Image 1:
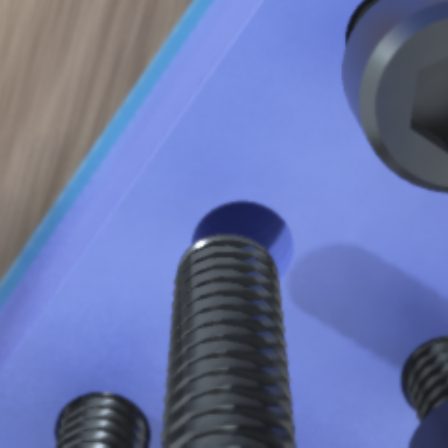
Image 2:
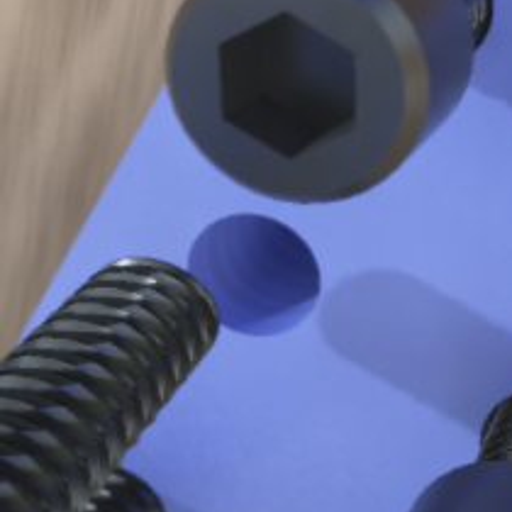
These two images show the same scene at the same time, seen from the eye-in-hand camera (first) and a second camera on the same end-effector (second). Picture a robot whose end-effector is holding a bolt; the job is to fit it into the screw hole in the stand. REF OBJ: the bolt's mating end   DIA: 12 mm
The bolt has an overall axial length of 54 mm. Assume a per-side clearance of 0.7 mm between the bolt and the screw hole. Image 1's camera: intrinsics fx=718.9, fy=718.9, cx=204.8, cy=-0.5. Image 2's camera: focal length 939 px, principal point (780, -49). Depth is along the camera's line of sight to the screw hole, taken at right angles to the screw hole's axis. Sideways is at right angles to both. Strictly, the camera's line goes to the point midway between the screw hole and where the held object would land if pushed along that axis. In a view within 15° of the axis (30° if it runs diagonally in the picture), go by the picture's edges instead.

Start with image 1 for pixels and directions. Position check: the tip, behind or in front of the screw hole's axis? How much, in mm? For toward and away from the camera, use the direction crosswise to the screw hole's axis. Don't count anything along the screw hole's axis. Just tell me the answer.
3.1 mm in front
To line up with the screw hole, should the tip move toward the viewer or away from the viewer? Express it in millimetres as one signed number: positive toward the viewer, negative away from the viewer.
-3.1
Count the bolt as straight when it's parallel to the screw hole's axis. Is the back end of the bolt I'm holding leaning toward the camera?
No.
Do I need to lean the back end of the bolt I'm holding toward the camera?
Yes.
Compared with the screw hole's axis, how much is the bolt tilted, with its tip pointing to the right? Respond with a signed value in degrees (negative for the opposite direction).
0.7
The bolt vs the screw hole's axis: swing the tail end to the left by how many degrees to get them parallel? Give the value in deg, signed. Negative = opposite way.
-0.7
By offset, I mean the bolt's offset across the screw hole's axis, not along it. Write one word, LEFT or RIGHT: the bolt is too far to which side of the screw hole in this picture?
LEFT
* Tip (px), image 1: (227, 273)
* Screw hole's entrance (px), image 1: (242, 248)
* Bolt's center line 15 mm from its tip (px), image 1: (228, 384)
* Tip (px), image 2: (156, 308)
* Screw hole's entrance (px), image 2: (254, 275)
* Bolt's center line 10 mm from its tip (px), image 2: (72, 398)
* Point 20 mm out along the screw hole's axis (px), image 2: (109, 410)
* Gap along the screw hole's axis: 10.8 mm
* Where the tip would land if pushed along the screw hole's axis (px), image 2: (229, 247)
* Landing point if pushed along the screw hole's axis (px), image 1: (225, 226)
